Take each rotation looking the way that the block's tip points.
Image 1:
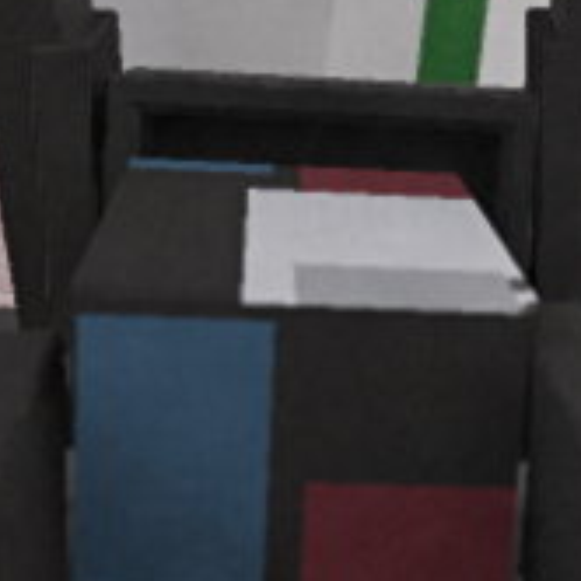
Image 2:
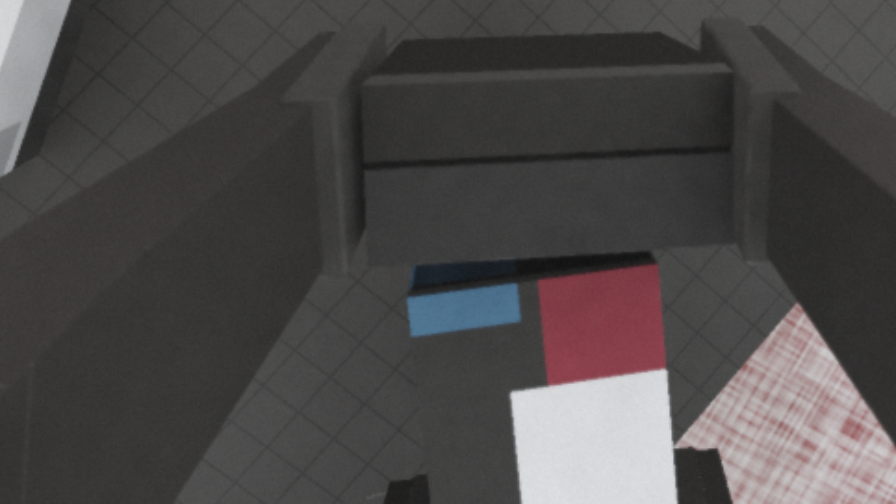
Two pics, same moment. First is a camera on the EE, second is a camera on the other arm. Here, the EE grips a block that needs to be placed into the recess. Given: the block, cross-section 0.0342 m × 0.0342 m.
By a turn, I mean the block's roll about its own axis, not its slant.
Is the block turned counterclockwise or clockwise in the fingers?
clockwise
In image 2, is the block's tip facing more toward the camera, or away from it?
toward
